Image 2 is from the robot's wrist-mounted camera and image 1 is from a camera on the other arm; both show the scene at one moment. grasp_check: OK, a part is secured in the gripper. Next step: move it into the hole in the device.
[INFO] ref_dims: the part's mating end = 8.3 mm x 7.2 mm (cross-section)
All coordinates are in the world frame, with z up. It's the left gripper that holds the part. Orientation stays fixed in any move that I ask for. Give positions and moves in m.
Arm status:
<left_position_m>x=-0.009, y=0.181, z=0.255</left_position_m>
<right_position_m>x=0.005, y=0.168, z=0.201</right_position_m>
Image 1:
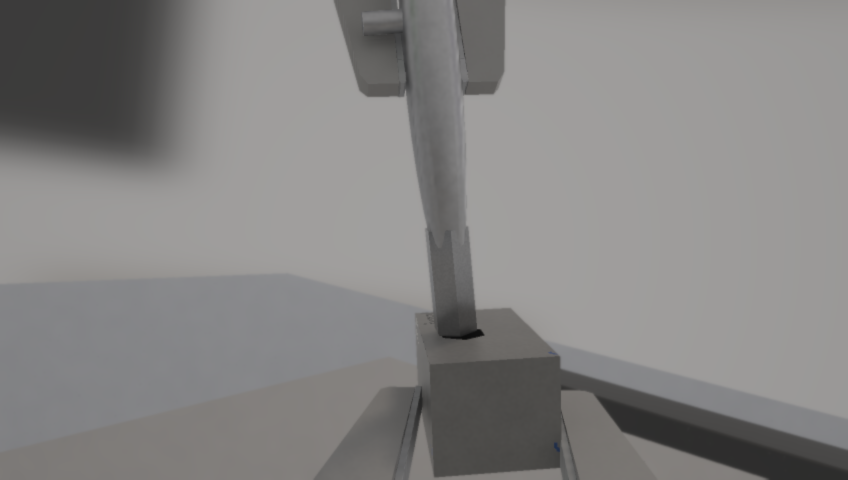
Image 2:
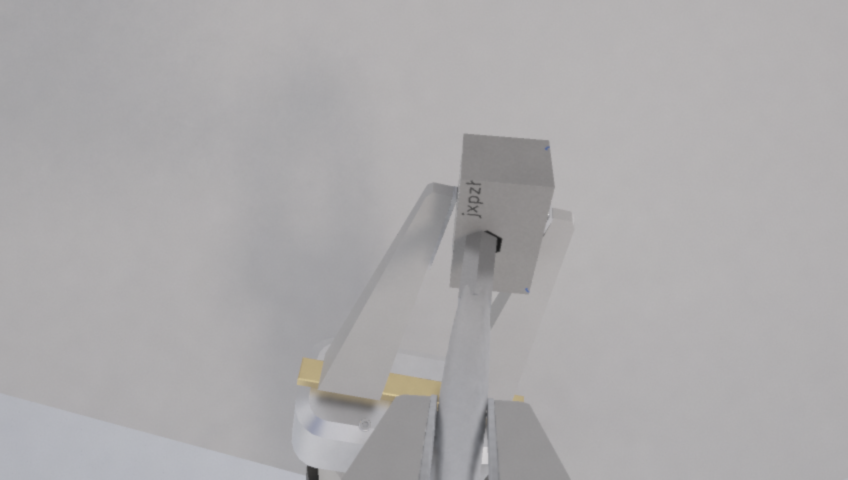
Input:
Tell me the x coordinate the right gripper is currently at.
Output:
0.005
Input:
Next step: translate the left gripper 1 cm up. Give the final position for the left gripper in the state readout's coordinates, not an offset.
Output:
x=-0.009, y=0.181, z=0.265
